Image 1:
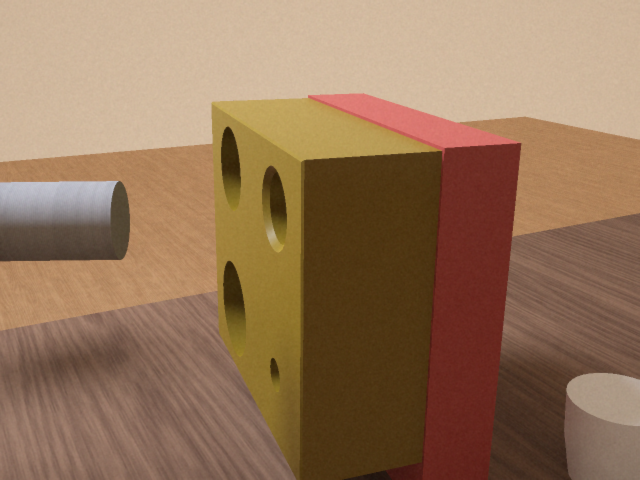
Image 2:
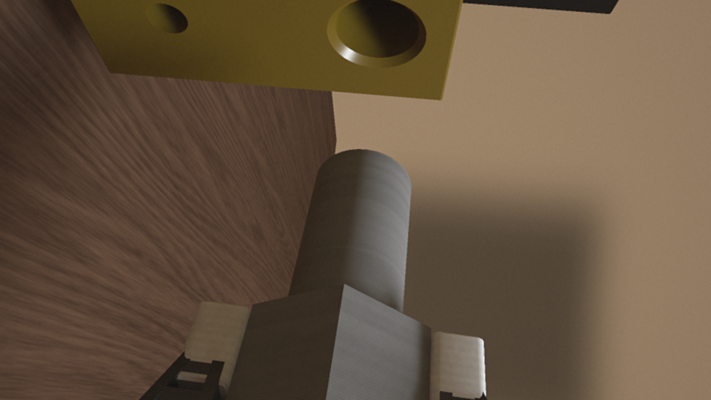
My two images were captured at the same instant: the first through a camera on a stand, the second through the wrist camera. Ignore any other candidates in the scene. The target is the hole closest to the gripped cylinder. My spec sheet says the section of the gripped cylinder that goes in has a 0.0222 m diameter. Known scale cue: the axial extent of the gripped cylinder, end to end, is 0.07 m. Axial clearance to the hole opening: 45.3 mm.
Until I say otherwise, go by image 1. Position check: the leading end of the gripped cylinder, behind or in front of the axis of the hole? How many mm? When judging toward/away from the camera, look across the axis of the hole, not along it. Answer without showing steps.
1.2 mm in front

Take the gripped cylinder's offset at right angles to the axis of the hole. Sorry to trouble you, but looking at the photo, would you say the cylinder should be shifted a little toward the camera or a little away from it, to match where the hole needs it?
away

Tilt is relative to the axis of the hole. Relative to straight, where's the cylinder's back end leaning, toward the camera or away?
It's leaning away from the camera.

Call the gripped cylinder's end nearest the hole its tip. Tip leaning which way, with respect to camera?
Toward the camera.

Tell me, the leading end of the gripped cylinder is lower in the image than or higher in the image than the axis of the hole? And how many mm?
0.6 mm higher
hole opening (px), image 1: [273, 209]
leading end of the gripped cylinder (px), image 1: [120, 220]
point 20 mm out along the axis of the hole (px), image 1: [208, 214]
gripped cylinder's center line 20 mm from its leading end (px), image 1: [49, 221]
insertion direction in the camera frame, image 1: [0.94, -0.10, 0.33]
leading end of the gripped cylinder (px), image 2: [363, 186]
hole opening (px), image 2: [376, 35]
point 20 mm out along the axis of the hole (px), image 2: [369, 96]
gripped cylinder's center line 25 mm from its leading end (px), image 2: [350, 268]
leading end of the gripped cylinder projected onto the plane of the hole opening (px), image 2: [379, 38]
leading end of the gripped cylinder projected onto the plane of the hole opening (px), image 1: [274, 207]
